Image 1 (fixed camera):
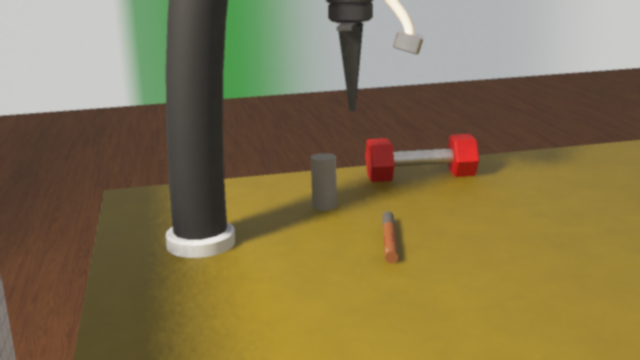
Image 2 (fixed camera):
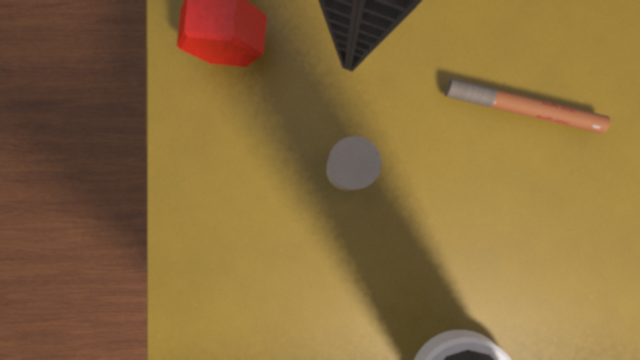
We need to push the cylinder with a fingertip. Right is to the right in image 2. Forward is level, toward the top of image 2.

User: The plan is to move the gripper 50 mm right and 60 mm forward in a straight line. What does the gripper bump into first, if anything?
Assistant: Nothing
